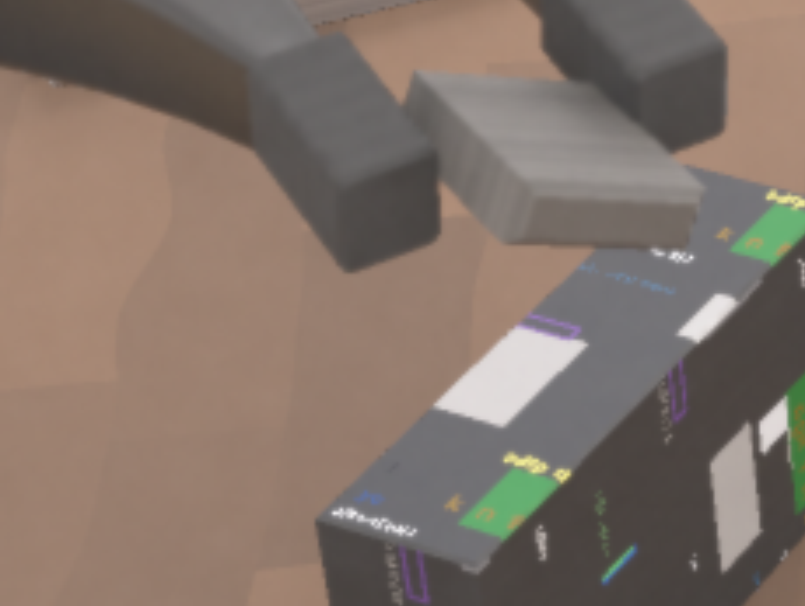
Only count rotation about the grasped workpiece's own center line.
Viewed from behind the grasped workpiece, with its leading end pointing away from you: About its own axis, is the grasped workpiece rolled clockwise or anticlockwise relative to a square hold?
Anticlockwise
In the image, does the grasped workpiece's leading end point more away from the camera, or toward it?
Toward
